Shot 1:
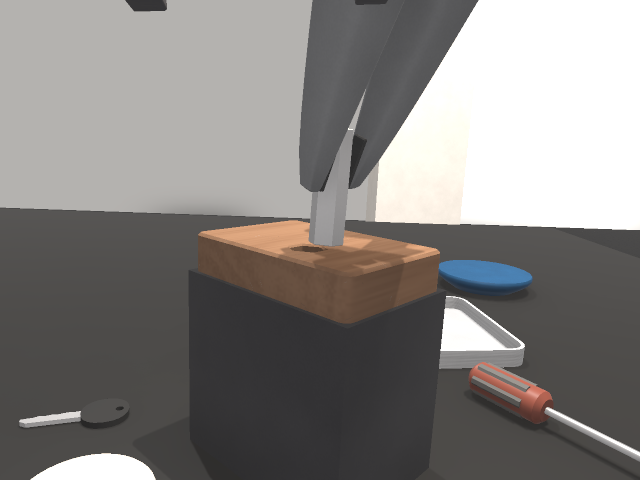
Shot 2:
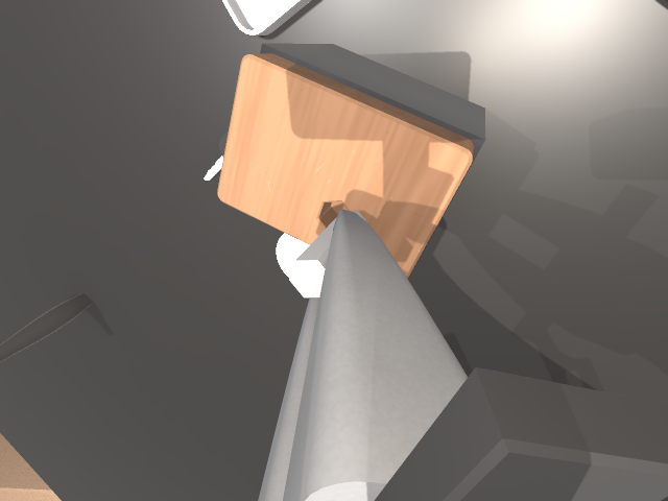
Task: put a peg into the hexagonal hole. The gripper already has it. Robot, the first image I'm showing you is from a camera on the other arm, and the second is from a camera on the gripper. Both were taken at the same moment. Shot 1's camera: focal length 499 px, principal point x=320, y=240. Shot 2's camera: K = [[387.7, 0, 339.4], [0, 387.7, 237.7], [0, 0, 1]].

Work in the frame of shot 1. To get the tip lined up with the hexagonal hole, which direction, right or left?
Left
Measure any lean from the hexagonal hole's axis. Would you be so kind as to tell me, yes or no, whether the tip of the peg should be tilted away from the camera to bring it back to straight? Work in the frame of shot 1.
Yes
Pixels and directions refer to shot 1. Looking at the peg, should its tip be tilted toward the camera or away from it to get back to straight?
away
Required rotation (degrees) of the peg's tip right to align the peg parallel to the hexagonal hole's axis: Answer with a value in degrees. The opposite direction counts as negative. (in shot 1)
2
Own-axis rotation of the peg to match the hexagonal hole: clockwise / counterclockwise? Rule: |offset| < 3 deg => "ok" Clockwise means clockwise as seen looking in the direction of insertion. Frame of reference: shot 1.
ok
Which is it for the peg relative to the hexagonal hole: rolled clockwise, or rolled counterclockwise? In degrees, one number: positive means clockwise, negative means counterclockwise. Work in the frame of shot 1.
-1
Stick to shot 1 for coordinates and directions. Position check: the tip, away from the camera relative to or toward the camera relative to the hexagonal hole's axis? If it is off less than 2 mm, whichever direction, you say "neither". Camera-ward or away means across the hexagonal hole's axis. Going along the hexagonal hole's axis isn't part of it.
Toward
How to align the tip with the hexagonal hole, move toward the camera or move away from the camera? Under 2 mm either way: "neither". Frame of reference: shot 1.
Away
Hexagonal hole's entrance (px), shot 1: x=307, y=247
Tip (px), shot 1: x=325, y=243
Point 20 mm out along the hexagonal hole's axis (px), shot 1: x=309, y=198
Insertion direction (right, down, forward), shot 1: [-0.05, 0.98, 0.20]
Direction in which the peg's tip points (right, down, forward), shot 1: [-0.08, 0.98, 0.15]
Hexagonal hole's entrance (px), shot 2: x=335, y=218
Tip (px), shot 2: x=352, y=226
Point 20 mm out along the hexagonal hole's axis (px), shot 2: x=316, y=239
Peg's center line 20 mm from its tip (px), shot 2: x=336, y=246
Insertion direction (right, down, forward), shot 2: [0.32, -0.42, 0.85]
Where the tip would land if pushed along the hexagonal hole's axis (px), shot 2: x=354, y=223
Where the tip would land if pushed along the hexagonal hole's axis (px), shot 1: x=325, y=250
